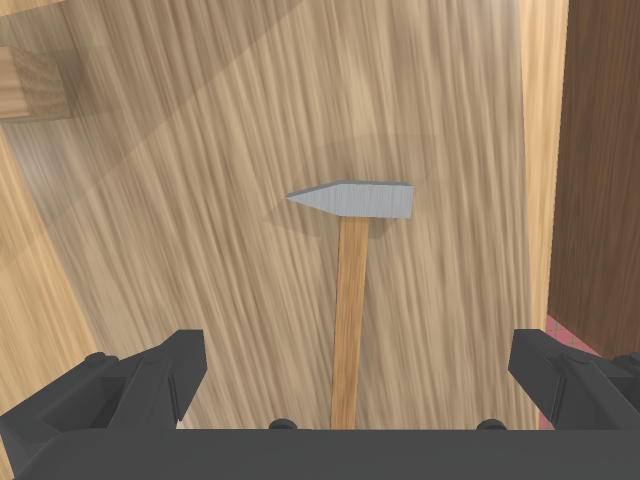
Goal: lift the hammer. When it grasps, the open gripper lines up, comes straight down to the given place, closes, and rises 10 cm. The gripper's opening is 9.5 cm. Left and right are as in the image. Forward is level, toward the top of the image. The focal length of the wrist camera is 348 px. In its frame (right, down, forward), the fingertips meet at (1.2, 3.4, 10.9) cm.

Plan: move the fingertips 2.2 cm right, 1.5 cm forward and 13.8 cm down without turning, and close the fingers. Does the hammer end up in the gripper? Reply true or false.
false

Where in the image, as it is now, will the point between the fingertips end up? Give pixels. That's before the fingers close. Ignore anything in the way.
(372, 211)

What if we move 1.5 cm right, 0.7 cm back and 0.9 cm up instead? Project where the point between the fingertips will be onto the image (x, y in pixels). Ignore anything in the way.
(409, 389)

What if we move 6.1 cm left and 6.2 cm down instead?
(219, 274)

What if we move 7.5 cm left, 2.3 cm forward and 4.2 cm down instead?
(167, 240)

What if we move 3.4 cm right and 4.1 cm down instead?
(429, 294)
